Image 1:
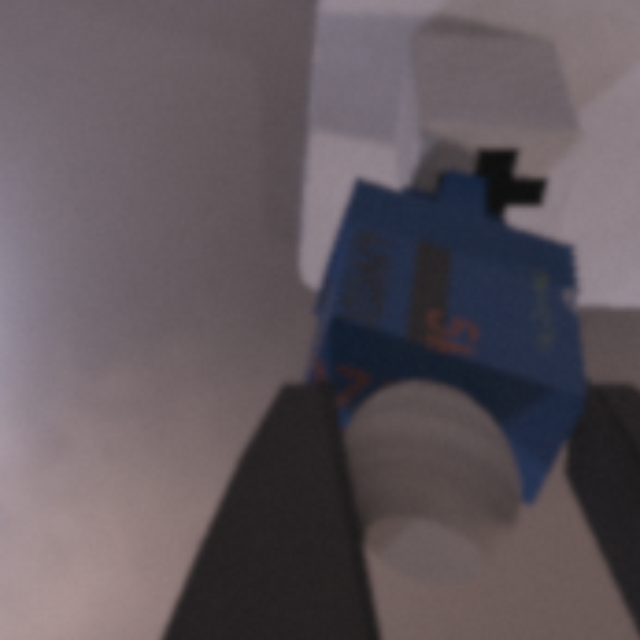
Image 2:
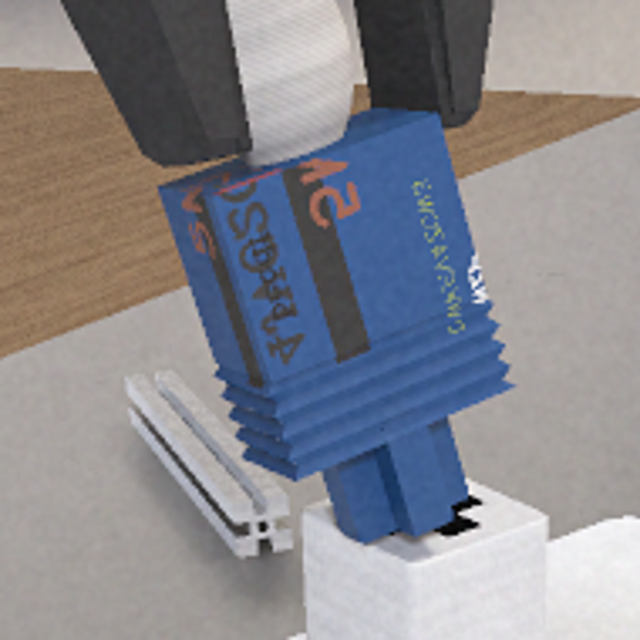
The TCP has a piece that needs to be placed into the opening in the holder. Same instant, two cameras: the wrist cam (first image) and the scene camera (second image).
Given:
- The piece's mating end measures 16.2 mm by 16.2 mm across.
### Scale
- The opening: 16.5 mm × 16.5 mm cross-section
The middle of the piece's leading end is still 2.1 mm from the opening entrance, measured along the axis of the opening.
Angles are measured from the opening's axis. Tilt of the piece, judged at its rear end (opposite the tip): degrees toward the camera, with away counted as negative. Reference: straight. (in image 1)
14°

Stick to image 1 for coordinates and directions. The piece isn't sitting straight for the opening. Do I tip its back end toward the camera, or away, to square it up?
Away

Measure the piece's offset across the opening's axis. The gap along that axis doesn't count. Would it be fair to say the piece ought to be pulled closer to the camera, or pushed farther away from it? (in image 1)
pulled

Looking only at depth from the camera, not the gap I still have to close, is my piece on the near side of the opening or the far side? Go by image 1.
It's on the far side.

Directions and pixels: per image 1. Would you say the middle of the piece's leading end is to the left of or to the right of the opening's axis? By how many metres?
Left, 0.0067 m

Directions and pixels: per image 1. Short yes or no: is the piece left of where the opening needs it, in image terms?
Yes

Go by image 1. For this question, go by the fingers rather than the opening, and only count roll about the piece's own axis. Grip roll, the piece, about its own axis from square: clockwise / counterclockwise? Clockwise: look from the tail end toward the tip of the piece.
Clockwise

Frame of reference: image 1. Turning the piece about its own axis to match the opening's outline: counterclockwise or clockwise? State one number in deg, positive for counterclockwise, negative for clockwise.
11

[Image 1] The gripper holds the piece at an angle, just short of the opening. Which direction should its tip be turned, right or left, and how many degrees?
Left, 5 degrees

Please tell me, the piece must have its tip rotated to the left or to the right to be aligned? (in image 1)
To the left.
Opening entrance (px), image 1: [490, 190]
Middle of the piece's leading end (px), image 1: [449, 215]
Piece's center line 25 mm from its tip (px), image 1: [442, 306]
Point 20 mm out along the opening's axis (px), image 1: [508, 285]
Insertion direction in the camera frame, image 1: [0.07, -0.62, 0.78]
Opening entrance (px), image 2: [424, 512]
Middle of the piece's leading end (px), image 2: [406, 517]
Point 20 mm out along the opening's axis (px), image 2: [421, 365]
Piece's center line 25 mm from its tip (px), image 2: [350, 330]
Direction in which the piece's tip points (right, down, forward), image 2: [0.24, 0.85, 0.48]
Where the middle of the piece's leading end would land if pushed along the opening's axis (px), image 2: [406, 532]
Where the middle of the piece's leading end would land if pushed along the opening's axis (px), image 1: [447, 206]

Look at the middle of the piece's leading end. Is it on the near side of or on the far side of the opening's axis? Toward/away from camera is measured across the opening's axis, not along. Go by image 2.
Near side

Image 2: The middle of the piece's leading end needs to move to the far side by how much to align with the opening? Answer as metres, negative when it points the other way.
0.0066

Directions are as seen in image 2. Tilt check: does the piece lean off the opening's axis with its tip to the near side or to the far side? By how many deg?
Near side, 4°

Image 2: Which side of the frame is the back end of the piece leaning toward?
Left

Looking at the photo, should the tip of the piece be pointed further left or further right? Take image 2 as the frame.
It should be pointed further left.
